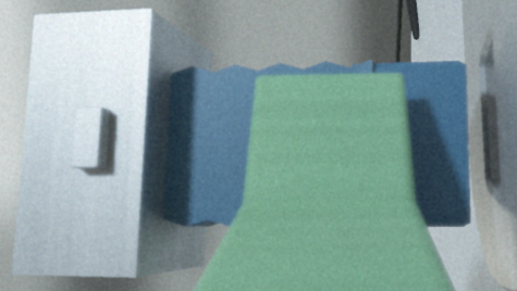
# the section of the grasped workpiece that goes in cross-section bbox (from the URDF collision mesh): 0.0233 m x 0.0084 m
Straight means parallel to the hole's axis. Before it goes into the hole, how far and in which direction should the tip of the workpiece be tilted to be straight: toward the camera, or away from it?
8° away from the camera

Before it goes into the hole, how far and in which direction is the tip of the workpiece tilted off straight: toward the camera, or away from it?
8° toward the camera

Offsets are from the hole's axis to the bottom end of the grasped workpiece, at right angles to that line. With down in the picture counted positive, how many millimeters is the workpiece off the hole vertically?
3.9 mm

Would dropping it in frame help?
No

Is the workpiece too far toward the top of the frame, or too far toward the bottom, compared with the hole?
Too far toward the bottom
